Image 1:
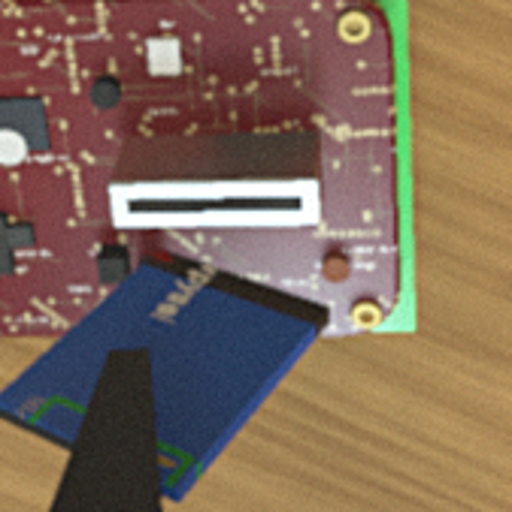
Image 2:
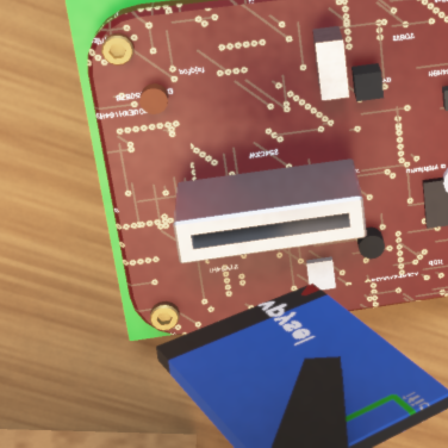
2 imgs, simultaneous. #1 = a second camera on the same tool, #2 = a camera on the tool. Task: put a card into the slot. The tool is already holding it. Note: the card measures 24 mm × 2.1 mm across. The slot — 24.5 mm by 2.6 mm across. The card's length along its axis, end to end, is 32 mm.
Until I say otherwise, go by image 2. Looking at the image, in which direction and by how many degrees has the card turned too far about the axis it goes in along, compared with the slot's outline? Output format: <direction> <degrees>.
clockwise 2

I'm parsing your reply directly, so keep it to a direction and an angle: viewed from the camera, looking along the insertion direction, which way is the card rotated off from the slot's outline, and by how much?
clockwise 2°

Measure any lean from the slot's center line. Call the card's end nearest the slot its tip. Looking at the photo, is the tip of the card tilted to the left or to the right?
To the left.

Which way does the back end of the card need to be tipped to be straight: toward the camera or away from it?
The back end needs to be tipped away from the camera.

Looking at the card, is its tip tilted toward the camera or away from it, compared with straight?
away

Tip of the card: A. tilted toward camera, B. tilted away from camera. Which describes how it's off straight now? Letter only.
B

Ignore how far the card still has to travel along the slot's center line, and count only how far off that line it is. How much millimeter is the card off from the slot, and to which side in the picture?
5 mm to the left

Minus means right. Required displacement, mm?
-5 mm

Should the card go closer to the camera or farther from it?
Closer

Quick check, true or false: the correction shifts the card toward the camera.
True
